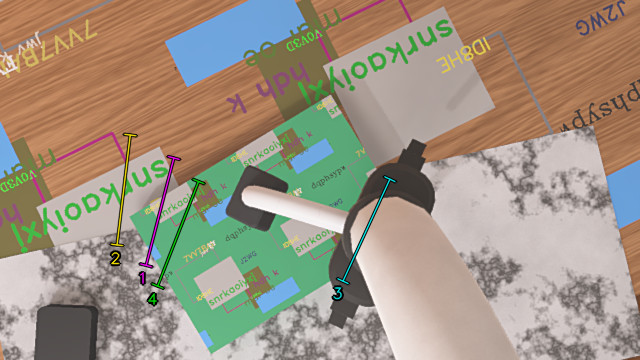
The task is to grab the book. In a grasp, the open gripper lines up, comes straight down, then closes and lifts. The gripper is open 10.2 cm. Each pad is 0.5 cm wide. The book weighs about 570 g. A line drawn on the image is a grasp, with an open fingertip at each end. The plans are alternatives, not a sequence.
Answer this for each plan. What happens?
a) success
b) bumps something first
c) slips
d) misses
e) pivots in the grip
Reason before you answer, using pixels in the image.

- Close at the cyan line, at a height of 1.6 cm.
Open fingertips: [342, 281] and [389, 179]
Way in: clear.
The fingers overlap it by 0.7 cm from their tips.
They meet a corner or a slope.
That's too steep for friction to hold.
Answer: c

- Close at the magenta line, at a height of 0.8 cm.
Open fingertips: [146, 265] and [173, 157]
Way in: clear.
The fingers overlap it by 1.5 cm from their tips.
They meet a corner or a slope.
That's too steep for friction to hold.
Answer: c
